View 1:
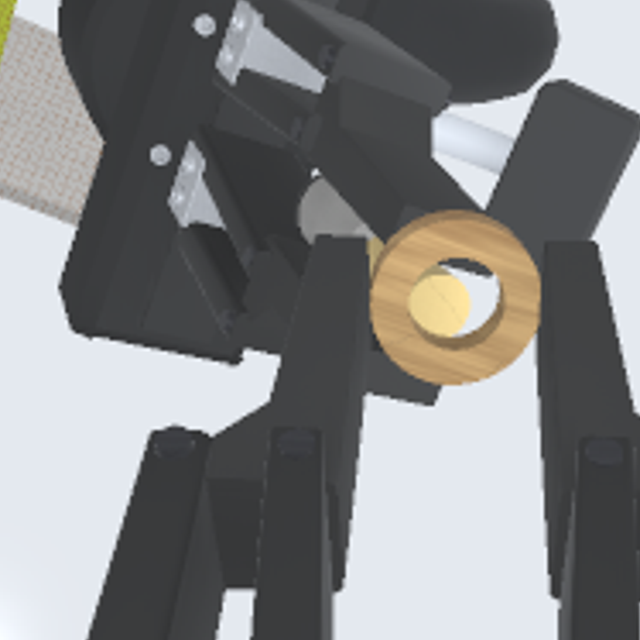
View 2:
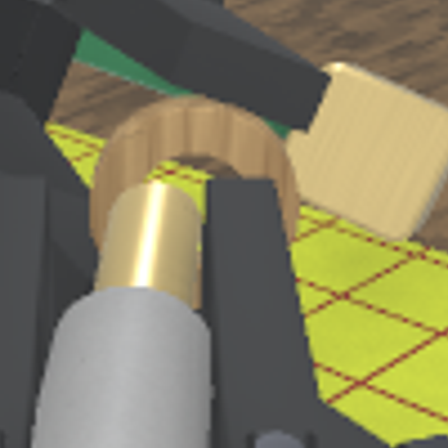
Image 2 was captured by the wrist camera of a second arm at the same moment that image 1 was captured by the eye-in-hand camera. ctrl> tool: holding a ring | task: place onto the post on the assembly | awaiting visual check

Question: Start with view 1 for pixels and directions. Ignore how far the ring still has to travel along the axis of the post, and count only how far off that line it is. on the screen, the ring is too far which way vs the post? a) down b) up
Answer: b
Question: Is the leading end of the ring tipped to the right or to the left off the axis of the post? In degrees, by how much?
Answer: 13 degrees right
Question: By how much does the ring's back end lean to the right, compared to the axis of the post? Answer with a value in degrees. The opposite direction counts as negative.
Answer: -13
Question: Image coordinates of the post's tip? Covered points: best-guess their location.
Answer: [437, 308]
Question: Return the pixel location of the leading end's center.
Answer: [452, 292]
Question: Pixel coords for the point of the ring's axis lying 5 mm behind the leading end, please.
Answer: [455, 302]
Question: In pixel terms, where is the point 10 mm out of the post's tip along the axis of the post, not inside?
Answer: [458, 328]
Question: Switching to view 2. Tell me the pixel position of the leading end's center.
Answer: [194, 211]
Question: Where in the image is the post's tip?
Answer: [155, 223]
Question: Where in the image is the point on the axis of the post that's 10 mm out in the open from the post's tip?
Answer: [162, 184]
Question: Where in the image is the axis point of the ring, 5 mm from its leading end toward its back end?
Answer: [193, 199]
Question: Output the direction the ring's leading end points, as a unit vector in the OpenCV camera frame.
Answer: [-0.04, 0.37, -0.93]
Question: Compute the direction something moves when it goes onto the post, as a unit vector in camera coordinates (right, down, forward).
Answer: [-0.12, 0.56, -0.82]
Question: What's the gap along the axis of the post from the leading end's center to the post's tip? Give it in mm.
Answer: 6 mm
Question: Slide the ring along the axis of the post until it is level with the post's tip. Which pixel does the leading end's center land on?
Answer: [191, 234]
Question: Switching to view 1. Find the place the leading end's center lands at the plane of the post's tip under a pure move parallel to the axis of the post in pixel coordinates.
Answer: [440, 281]
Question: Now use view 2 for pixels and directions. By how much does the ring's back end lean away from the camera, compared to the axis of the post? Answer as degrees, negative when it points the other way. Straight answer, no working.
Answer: 13
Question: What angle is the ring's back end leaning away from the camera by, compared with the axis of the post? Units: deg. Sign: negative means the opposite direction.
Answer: 13
